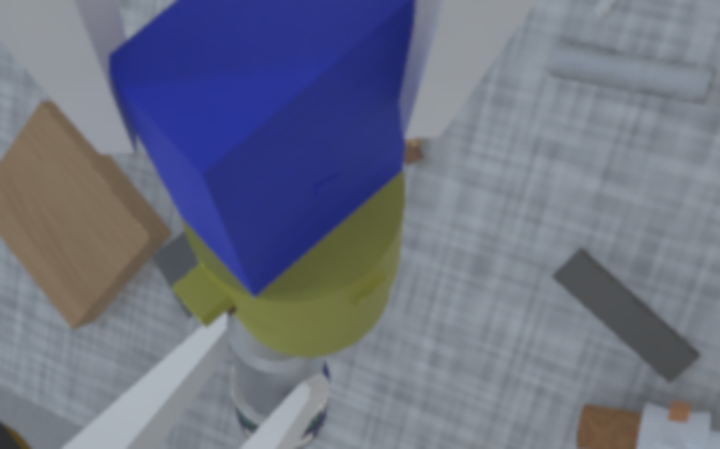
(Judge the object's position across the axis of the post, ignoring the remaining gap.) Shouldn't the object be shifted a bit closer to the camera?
No
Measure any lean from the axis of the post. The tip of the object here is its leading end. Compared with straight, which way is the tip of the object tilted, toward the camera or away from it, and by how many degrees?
Away from the camera, 4°
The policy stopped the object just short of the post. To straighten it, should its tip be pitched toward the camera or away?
Its tip should be pitched toward the camera.
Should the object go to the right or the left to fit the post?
It should go to the left.
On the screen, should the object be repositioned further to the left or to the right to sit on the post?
It should be repositioned further to the left.
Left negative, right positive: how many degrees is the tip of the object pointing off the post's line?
5°
